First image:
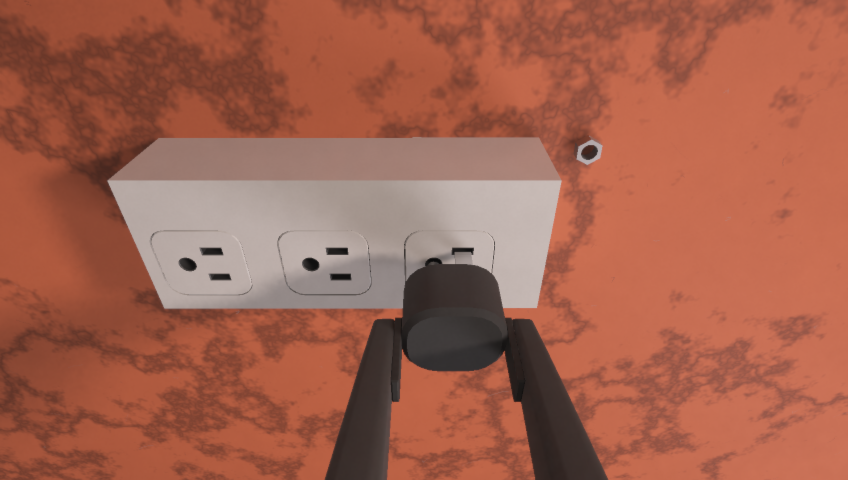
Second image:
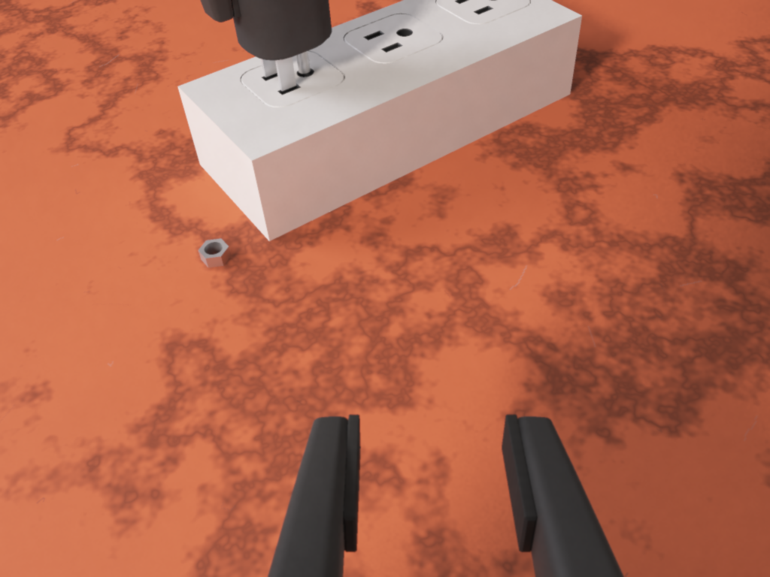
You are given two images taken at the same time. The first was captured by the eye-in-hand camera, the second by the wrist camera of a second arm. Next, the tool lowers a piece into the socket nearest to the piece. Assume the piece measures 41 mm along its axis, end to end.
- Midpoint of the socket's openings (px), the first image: (448, 264)
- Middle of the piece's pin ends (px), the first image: (448, 265)
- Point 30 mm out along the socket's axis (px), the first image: (452, 319)
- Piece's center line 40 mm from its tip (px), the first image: (454, 343)
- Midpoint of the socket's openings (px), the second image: (292, 77)
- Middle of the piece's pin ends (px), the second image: (291, 76)
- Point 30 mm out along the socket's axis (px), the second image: (280, 3)
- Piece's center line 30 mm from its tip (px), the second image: (279, 2)
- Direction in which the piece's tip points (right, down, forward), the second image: [0.05, 0.68, 0.73]
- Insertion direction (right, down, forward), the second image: [0.05, 0.68, 0.73]
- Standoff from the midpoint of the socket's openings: 0.2 mm
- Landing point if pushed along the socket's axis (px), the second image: (291, 77)
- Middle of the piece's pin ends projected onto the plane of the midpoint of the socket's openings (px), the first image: (448, 265)
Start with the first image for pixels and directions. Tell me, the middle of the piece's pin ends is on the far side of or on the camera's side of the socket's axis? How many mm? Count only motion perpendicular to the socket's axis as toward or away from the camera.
Far side, 0.5 mm
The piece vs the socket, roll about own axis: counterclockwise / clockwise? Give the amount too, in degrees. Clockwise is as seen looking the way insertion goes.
0°
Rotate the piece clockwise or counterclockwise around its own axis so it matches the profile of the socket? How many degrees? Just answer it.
0°
